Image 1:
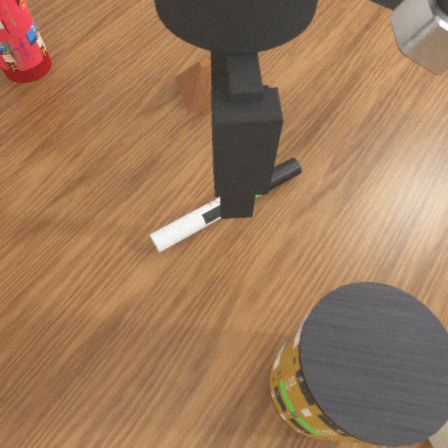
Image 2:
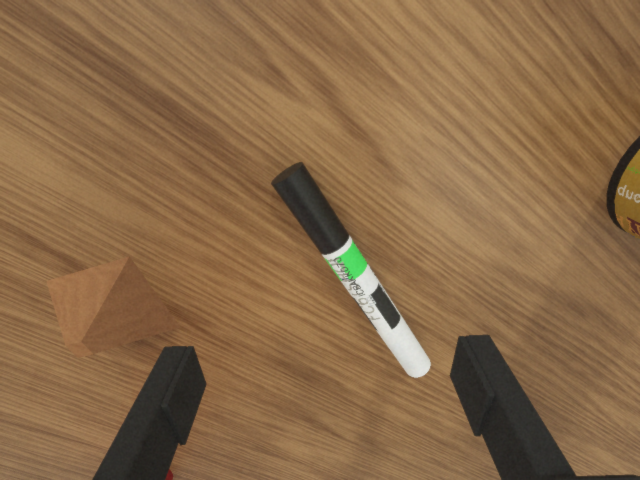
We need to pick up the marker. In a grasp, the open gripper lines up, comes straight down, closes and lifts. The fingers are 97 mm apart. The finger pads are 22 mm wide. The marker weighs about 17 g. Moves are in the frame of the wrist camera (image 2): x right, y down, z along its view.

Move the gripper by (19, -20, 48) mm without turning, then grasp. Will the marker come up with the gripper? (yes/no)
yes

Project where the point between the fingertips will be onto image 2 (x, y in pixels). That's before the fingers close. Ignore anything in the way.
(359, 289)

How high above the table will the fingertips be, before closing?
4 mm

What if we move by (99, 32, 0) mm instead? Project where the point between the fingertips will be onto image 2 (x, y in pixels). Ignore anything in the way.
(585, 443)

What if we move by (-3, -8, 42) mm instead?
(318, 313)
